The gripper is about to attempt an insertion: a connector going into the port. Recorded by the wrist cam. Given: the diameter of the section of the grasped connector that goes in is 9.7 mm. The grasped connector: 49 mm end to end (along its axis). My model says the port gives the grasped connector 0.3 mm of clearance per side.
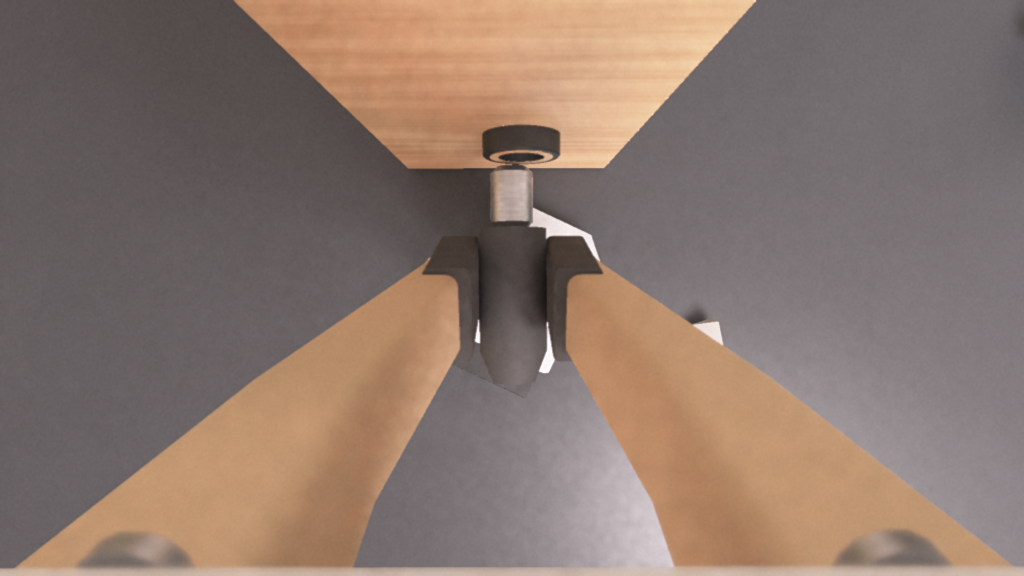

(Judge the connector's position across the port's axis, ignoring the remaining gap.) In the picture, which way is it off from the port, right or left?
left
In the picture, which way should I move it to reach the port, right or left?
right
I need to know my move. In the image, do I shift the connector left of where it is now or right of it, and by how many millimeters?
Right of it, 2.3 mm
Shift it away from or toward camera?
Toward
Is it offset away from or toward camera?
Away
